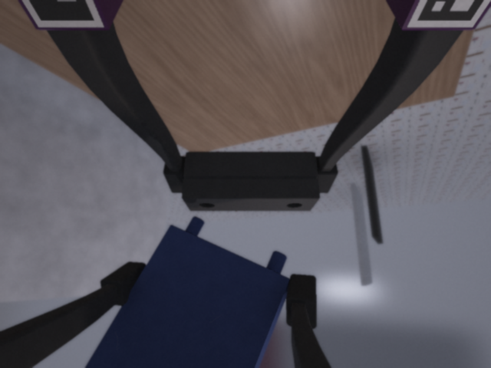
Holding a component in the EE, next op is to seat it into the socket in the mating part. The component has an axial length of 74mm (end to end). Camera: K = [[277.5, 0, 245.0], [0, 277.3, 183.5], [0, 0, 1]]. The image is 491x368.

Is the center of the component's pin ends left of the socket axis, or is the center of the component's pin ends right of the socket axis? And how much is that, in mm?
left, 6 mm
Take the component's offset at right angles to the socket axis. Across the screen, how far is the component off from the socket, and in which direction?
6 mm to the left
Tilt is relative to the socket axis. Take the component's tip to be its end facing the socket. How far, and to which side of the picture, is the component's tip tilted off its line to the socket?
26° to the right
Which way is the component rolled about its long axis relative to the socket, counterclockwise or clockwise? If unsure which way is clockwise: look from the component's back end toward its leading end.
counterclockwise
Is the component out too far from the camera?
No
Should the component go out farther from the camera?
Yes
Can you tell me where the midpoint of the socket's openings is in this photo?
[250, 205]
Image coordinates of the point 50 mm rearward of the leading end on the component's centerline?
[177, 355]
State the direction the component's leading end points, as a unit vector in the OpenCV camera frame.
[0.43, -0.83, 0.35]
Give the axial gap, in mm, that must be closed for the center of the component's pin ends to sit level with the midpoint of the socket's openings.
14 mm
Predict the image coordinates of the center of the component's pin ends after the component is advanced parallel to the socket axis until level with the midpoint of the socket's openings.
[237, 203]
